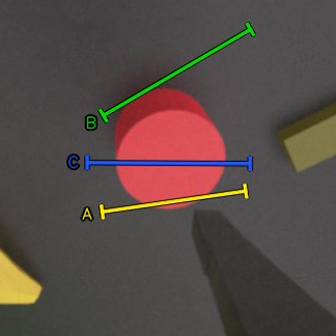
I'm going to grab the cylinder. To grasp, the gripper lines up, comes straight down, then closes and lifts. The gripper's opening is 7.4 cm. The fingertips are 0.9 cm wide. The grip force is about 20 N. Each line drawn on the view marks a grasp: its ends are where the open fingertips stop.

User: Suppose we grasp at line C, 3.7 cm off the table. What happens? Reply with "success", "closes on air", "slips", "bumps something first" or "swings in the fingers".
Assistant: closes on air
